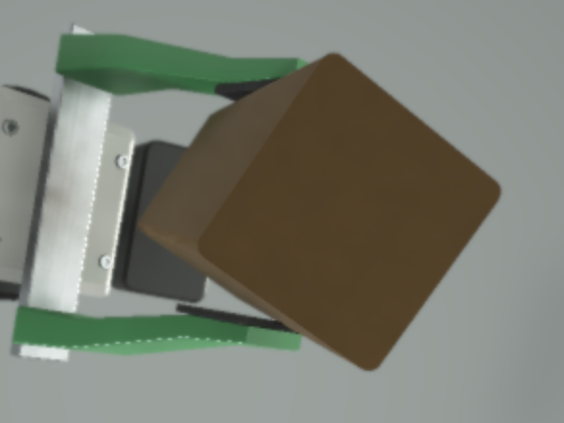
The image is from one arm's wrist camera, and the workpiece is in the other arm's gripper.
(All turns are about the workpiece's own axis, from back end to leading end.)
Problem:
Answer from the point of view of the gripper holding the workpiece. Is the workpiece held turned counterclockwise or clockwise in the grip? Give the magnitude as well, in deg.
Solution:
24° counterclockwise

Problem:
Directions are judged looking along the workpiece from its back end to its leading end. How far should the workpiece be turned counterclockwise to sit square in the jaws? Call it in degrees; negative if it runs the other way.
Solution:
-24

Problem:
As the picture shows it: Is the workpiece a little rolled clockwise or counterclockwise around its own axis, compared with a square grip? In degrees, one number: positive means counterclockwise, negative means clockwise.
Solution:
-24

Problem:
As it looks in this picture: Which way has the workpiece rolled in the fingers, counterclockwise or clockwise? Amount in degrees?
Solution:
24° clockwise
